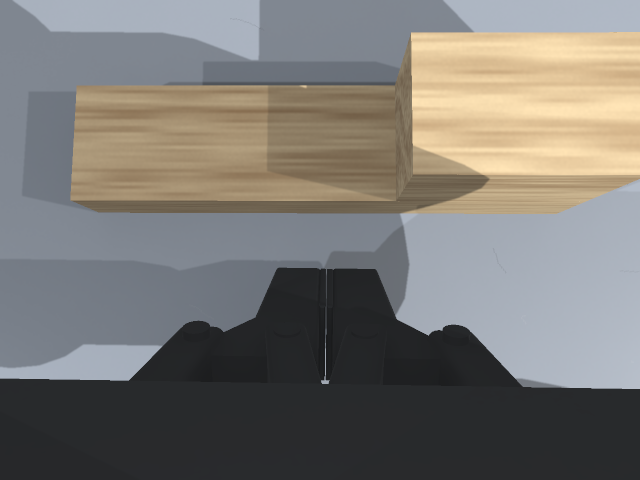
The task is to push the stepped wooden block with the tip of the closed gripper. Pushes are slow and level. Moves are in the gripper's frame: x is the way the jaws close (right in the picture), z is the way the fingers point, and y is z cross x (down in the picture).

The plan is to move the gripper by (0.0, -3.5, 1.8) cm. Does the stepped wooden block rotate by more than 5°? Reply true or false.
true
